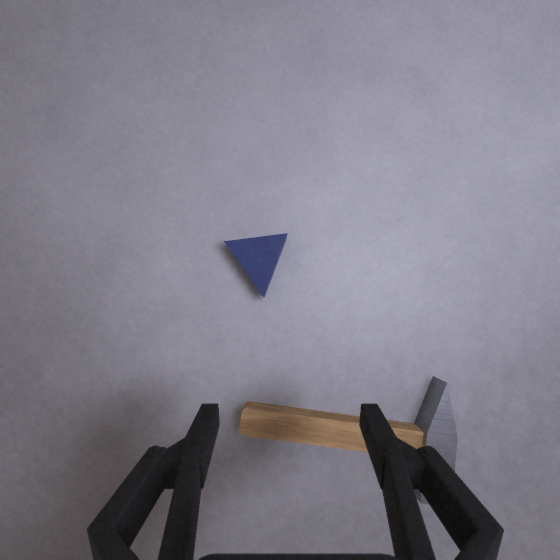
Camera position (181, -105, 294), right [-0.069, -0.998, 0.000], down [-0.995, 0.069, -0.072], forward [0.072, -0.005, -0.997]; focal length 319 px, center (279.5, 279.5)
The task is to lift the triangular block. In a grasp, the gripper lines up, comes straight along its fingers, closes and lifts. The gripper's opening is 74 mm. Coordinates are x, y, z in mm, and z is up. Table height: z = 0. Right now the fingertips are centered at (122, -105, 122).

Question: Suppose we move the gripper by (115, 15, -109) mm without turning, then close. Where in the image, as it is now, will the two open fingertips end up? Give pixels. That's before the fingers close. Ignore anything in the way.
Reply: (218, 241) and (300, 241)

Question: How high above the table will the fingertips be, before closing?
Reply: 13 mm

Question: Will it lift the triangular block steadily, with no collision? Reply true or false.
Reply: true

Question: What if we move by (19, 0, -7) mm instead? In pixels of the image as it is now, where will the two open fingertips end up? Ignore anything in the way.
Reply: (219, 374) and (353, 375)

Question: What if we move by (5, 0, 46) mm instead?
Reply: (195, 444) and (388, 444)

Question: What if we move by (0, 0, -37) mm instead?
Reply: (230, 394) and (345, 394)

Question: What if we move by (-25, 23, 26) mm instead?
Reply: (159, 497) and (327, 498)

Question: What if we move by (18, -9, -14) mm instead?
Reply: (237, 373) and (366, 373)

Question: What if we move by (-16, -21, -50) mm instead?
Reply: (265, 411) and (374, 411)
